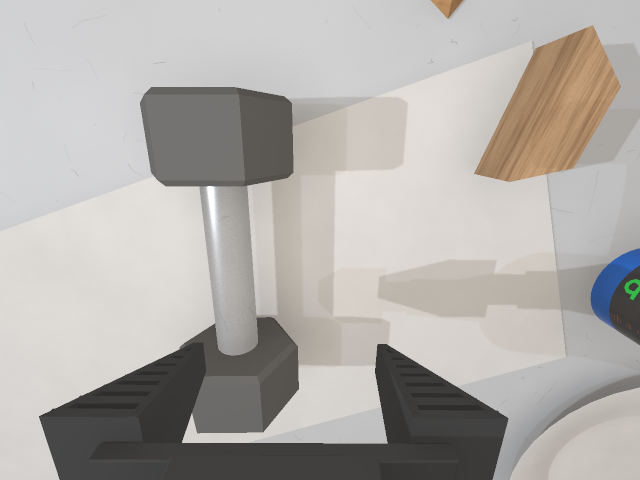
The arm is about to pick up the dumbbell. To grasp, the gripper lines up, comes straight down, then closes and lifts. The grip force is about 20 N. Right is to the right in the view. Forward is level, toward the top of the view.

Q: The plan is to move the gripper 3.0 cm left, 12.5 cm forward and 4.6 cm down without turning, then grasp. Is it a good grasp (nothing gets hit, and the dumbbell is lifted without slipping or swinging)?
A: No.
